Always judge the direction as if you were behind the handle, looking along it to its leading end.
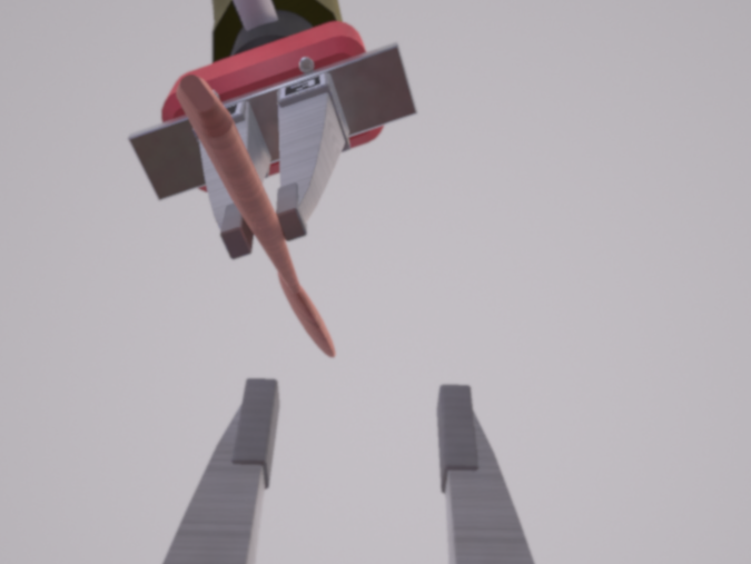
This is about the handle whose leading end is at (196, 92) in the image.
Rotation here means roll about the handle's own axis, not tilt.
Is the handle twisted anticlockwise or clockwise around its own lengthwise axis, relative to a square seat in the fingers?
Clockwise

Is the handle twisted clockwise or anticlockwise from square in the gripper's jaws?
Clockwise
